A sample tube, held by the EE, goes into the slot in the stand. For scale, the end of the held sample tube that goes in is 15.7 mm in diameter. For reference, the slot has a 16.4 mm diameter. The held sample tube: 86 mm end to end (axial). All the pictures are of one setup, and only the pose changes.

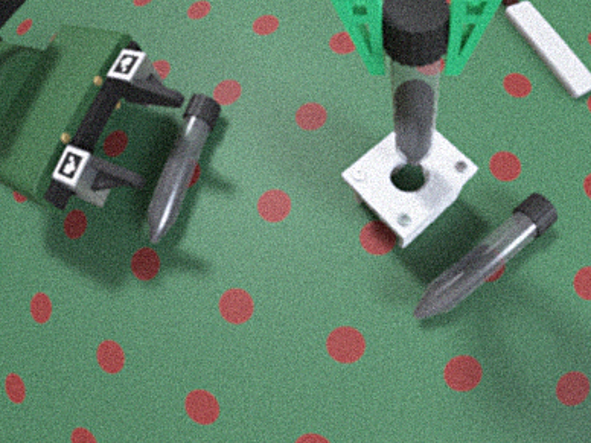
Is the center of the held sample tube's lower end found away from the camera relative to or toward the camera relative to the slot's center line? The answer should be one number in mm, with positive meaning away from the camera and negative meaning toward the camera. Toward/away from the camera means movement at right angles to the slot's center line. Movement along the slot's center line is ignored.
3
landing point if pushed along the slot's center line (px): x=413, y=168
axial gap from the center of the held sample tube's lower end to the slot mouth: 6 mm

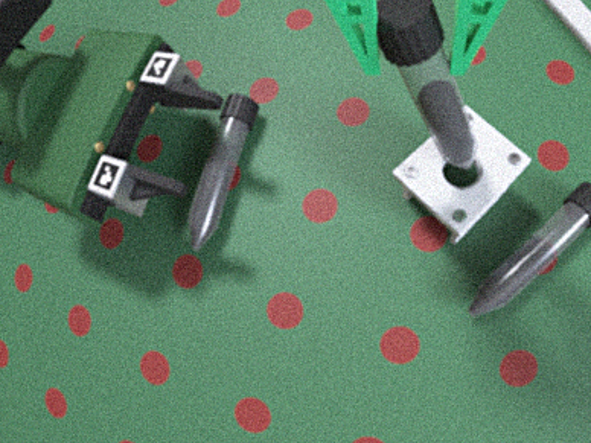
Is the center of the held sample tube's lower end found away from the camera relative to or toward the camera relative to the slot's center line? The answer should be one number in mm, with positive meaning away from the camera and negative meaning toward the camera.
1
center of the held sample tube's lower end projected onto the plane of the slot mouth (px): x=465, y=167
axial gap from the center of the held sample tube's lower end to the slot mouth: 3 mm
